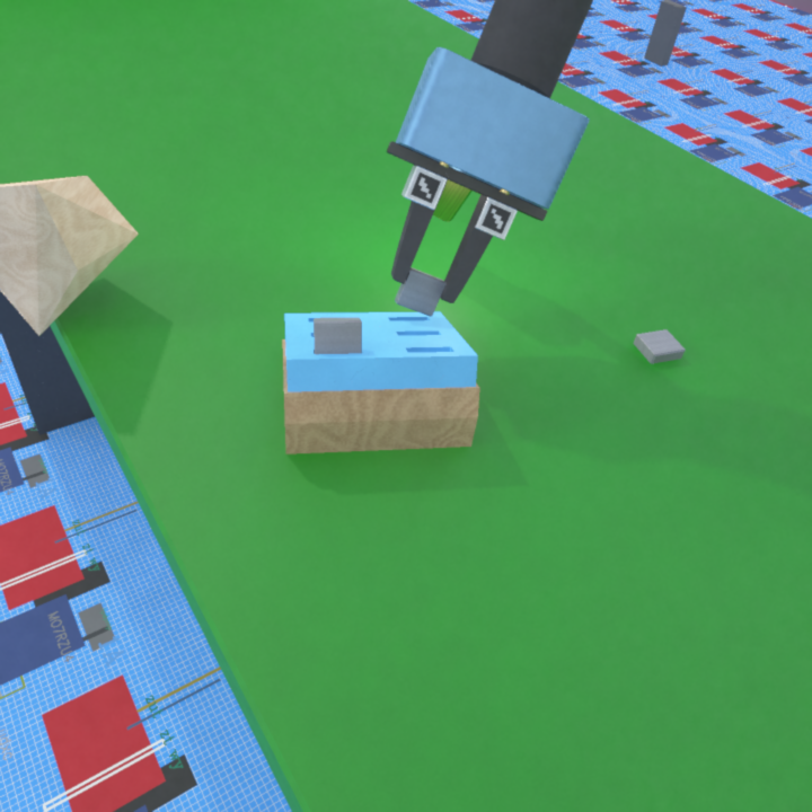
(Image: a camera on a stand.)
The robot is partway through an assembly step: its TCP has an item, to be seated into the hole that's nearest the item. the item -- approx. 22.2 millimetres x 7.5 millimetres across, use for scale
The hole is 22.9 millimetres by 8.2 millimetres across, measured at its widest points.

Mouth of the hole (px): [409, 318]
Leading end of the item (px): [412, 309]
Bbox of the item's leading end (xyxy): [395, 301, 430, 316]
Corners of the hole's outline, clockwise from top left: [387, 317], [427, 316], [430, 320], [389, 320]
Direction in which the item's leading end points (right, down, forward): [-0.39, 0.88, 0.27]
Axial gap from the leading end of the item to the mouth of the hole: 5.3 mm
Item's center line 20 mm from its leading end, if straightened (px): [414, 273]
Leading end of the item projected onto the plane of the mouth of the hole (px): [412, 318]
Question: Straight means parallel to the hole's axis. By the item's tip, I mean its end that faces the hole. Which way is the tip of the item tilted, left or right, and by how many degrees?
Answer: Left, 21 degrees
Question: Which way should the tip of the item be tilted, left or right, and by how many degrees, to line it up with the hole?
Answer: Right, 21 degrees
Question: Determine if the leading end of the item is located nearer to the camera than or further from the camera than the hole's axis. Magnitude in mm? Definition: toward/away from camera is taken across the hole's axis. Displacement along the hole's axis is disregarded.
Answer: Hard to tell from this view: somewhere between 4.0 mm nearer and 7.0 mm further. A closer look or another angle would help.
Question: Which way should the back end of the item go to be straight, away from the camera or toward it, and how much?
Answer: Toward the camera, 4 degrees.
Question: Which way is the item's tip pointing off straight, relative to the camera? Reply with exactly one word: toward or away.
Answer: toward
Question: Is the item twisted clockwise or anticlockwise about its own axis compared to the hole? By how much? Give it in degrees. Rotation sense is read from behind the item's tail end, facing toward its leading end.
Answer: Anticlockwise, 4 degrees
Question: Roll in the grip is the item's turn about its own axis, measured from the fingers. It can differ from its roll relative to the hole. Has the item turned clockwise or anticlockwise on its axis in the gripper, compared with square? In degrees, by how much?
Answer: Anticlockwise, 9 degrees
